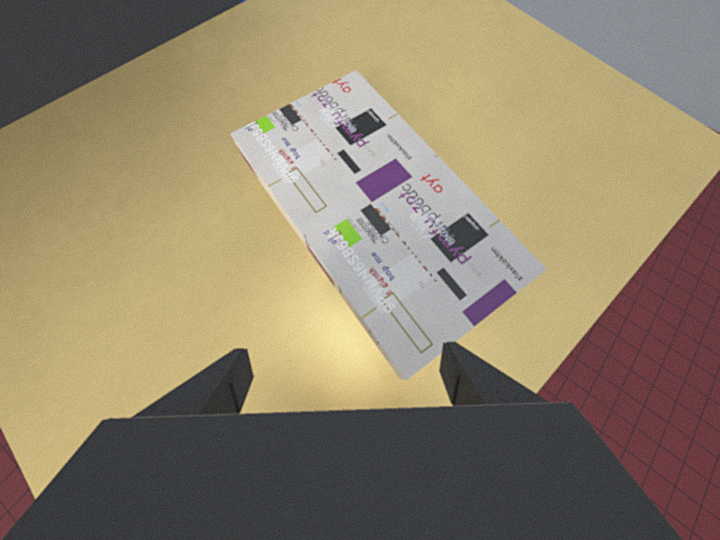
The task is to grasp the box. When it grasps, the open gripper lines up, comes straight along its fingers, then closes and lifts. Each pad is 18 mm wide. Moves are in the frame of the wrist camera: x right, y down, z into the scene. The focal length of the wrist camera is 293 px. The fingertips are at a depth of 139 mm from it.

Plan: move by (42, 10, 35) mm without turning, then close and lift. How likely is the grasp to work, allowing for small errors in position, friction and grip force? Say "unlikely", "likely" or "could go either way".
unlikely

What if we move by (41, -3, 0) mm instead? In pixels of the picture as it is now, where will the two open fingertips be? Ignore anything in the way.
(339, 356) and (527, 350)

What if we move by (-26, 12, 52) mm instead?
(241, 355) and (379, 351)

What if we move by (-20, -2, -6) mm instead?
(201, 361) and (399, 354)

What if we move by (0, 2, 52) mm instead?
(280, 340) and (418, 336)
